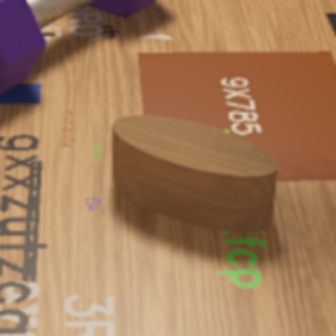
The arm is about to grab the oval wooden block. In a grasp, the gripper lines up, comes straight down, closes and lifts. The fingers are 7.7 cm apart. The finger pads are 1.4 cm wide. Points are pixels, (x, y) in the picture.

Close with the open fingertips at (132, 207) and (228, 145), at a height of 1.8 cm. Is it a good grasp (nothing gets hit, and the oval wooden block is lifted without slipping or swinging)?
Yes.
